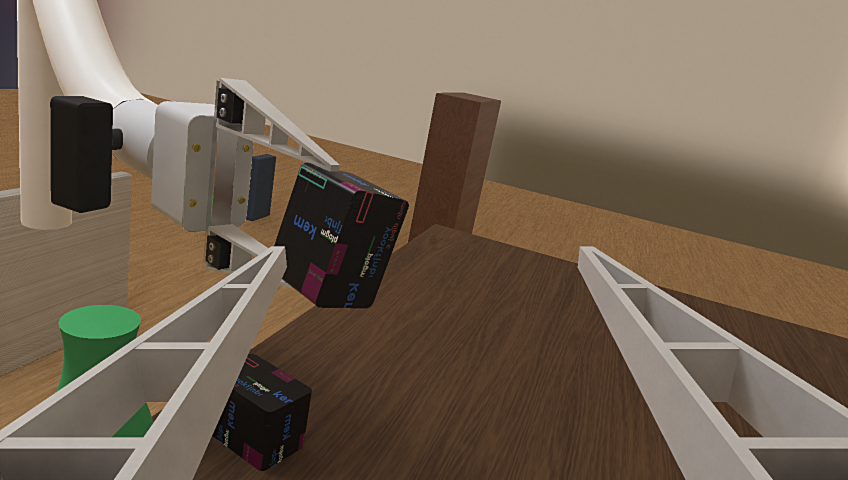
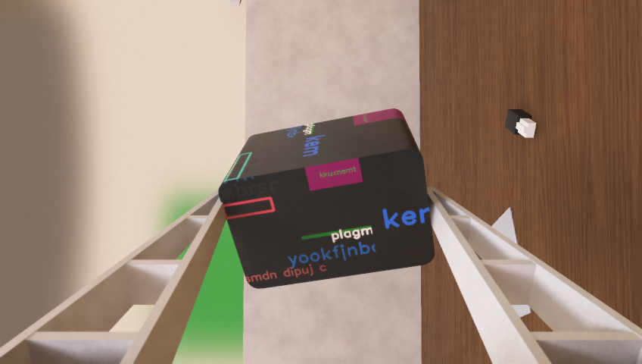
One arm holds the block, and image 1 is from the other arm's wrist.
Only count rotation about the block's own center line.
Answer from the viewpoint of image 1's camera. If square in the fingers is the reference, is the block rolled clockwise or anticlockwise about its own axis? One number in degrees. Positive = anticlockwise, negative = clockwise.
-12
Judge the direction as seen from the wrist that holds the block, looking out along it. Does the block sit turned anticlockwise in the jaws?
Yes
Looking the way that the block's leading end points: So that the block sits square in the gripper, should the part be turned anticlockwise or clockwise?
Clockwise
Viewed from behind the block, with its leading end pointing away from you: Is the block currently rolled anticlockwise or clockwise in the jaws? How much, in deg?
Anticlockwise, 12°
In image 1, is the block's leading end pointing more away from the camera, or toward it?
Toward
